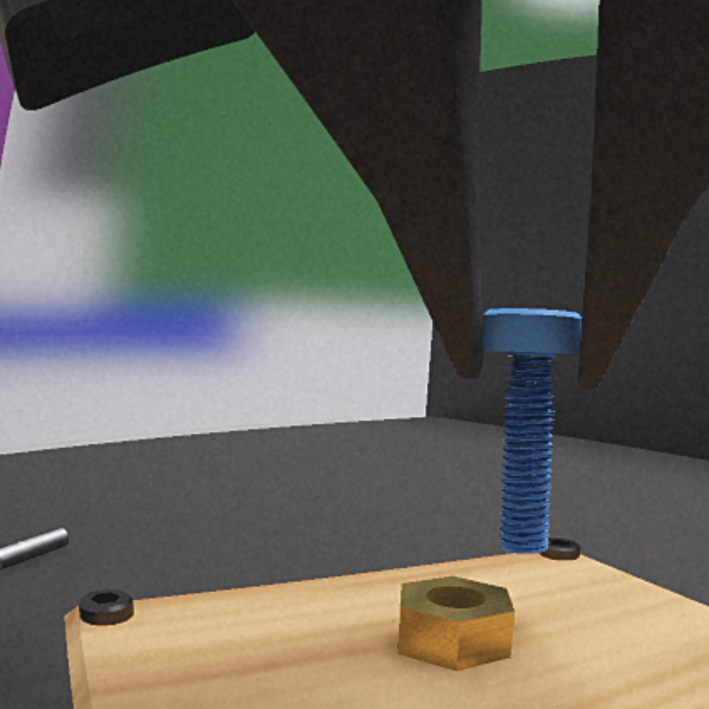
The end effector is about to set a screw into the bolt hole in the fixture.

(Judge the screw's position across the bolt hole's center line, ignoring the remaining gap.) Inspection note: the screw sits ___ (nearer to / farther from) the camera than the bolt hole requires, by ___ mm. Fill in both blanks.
Farther from, 8.0 mm
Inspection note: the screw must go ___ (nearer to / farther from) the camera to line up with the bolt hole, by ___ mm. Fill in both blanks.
Nearer to, 8.0 mm
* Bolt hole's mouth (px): (456, 596)
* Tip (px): (523, 547)
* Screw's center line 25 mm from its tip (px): (532, 336)
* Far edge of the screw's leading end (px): (523, 540)
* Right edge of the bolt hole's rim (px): (486, 599)
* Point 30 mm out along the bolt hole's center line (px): (477, 318)
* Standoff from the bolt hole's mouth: 4.0 mm
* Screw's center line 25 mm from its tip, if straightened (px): (543, 336)
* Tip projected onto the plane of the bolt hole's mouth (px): (520, 578)
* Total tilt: 3°
